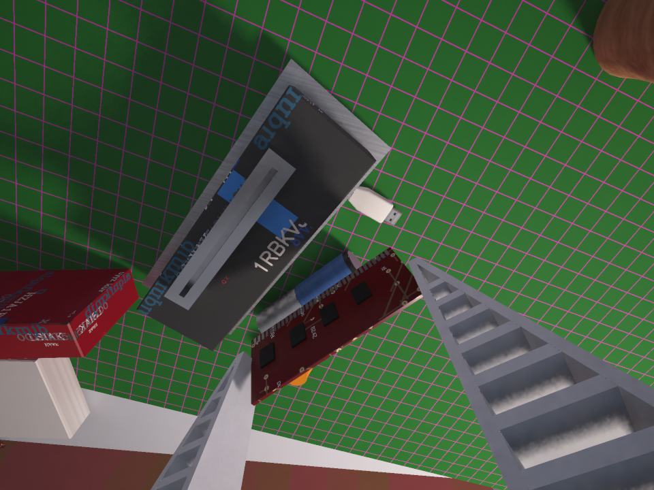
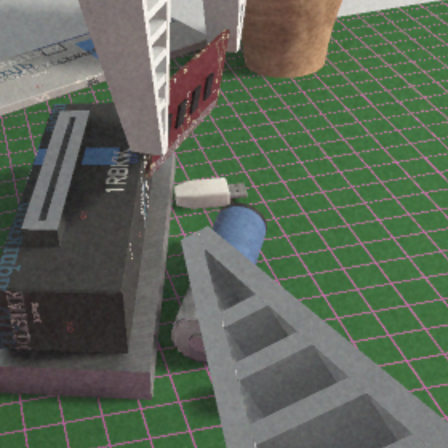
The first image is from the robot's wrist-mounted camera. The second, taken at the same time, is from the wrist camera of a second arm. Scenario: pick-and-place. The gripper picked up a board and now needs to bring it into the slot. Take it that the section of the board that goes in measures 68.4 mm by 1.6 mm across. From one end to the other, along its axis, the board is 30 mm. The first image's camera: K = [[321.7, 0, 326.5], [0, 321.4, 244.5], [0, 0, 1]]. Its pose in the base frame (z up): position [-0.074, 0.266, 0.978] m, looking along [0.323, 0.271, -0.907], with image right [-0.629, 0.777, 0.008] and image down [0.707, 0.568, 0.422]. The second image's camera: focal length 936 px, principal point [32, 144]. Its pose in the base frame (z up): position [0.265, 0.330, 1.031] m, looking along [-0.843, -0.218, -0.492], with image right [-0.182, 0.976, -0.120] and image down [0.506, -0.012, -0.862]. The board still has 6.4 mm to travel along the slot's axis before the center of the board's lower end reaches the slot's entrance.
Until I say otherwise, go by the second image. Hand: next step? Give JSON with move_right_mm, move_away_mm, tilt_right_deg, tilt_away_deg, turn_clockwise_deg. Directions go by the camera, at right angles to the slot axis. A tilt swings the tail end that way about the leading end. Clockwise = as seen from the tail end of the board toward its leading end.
{"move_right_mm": -43.6, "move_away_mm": 0.6, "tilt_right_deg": -11, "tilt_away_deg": -3, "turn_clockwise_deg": -17}
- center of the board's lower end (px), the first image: [319, 295]
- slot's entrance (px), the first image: [224, 238]
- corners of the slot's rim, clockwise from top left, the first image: [271, 168], [277, 172], [184, 296], [179, 293]
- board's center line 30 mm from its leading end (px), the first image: [336, 350]
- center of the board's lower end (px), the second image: [183, 138]
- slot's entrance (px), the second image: [58, 164]
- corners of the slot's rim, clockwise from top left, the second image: [69, 117], [76, 117], [45, 219], [38, 219]
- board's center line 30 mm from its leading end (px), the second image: [196, 56]
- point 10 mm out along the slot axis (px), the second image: [55, 139]
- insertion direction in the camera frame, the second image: [0.12, 0.86, 0.49]
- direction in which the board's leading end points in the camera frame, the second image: [-0.07, 0.89, 0.45]
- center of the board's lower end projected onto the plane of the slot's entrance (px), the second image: [184, 154]
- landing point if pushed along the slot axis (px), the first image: [319, 287]

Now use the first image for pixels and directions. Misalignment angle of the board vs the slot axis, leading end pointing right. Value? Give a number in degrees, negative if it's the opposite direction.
-11

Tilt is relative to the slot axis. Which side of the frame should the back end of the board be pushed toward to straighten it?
Left

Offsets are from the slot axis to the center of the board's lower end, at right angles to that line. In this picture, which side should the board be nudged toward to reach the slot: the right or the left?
It should be nudged toward the left.
